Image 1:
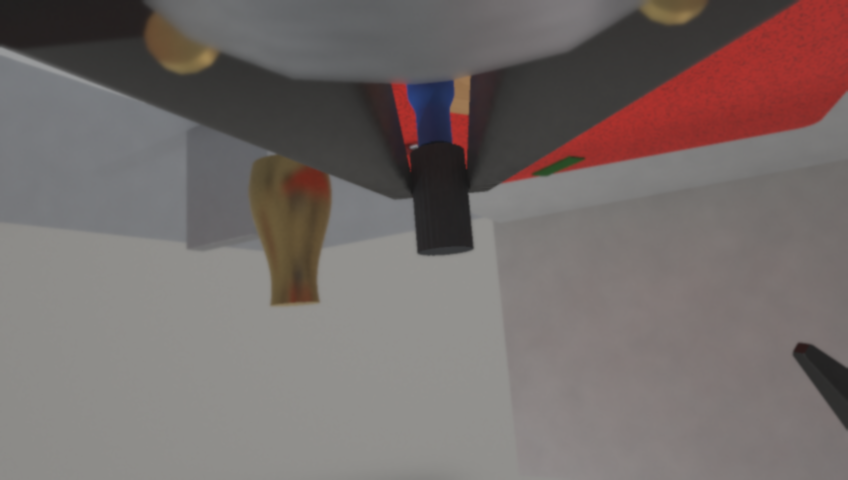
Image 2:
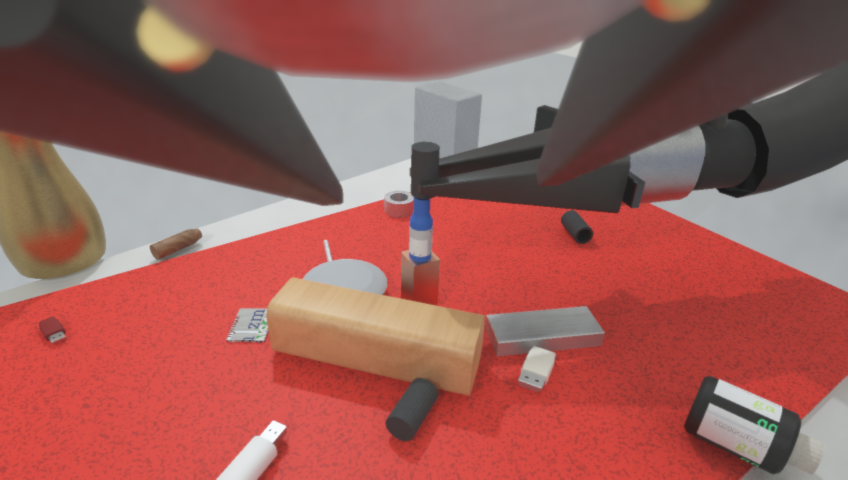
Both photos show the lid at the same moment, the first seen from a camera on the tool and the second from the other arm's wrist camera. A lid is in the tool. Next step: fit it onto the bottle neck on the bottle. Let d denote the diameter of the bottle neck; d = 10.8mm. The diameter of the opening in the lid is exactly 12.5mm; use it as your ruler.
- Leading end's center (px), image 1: (436, 152)
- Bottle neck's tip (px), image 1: (435, 147)
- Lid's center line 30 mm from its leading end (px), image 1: (445, 249)
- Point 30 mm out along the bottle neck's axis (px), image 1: (443, 242)
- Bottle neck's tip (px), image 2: (422, 196)
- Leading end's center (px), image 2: (424, 193)
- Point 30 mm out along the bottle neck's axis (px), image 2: (423, 151)
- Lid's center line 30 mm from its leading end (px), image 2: (425, 147)
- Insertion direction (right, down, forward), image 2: [-0.03, 0.86, 0.52]
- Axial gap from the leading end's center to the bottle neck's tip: 2.1 mm
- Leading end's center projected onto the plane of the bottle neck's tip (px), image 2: (424, 196)
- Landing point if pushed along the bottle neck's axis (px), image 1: (436, 146)
